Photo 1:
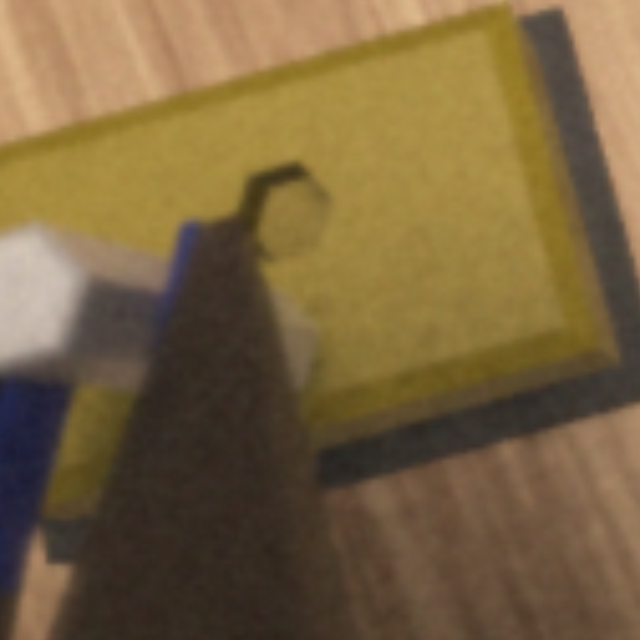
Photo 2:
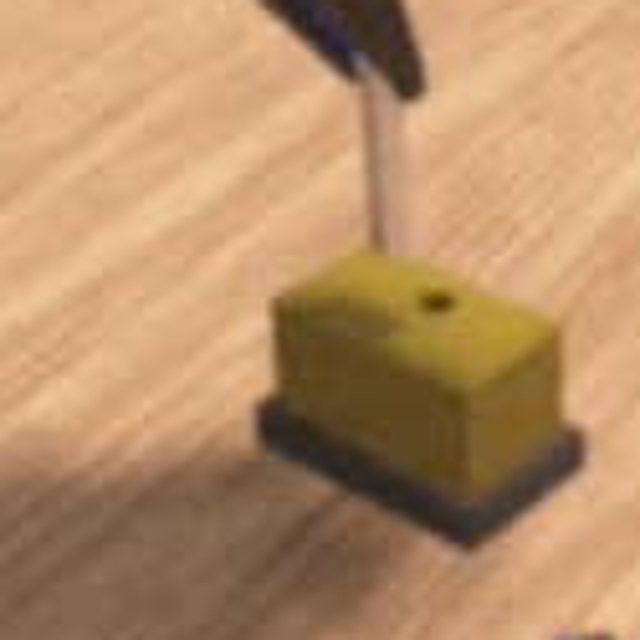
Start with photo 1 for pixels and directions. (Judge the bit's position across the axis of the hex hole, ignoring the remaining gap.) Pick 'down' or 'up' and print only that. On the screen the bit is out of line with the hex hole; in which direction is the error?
down

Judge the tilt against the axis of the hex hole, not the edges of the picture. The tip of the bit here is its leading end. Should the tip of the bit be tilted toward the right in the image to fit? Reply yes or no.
no

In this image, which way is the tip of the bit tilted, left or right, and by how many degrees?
Right, 2.4 degrees

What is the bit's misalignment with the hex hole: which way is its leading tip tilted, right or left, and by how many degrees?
Right, 2.4 degrees

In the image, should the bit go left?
Yes

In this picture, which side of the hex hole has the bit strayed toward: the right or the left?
It has strayed toward the right.

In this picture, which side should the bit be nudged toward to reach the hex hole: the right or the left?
It should be nudged toward the left.
